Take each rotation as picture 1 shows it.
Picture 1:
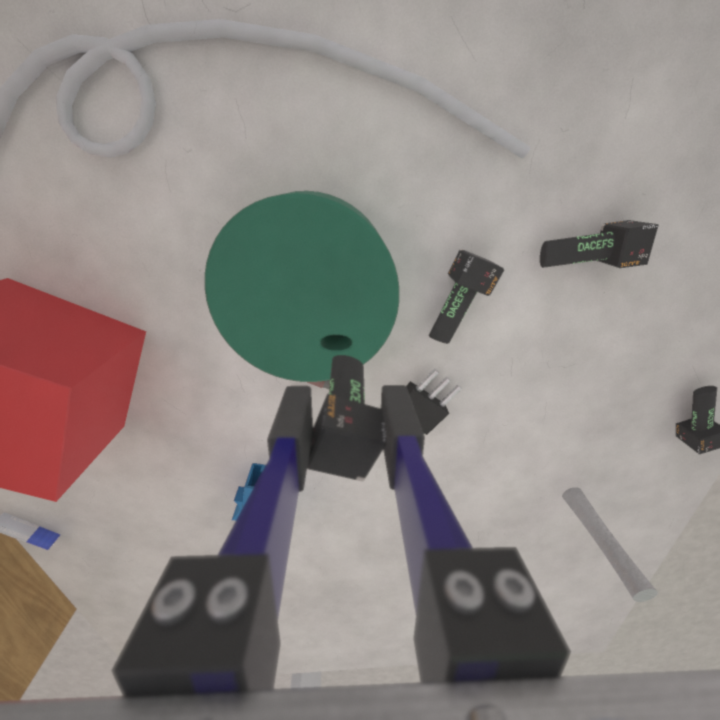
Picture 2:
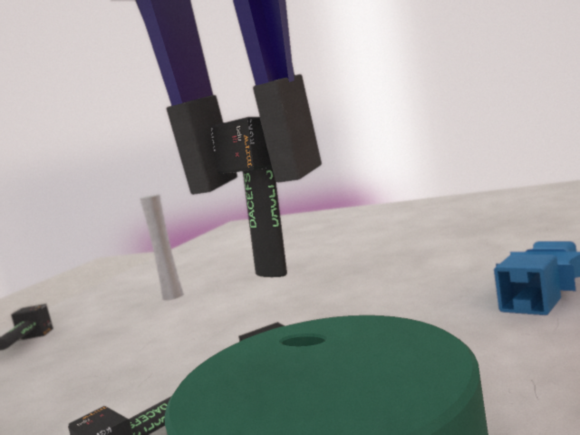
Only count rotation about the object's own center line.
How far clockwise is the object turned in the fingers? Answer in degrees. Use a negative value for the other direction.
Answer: 20
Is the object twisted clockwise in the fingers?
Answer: yes
